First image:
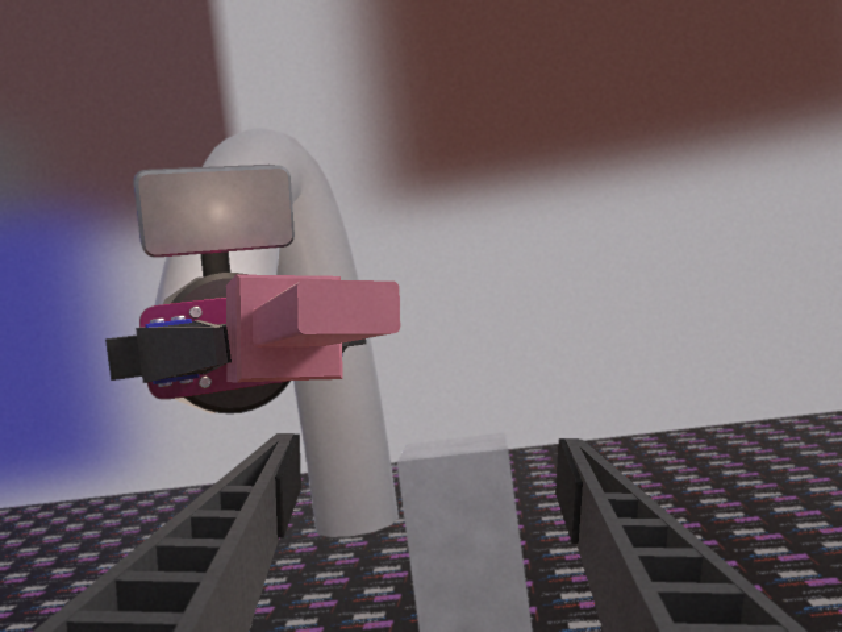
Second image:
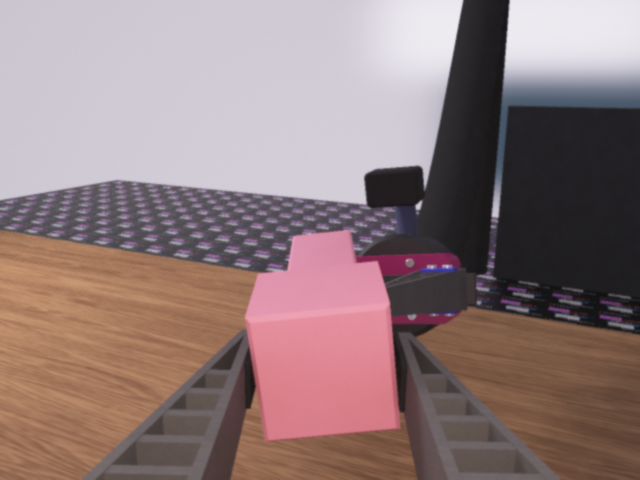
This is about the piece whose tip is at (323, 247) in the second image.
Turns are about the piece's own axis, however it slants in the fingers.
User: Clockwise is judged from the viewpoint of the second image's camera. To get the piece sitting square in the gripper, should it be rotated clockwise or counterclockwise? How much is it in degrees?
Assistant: Clockwise, 7.2 deg
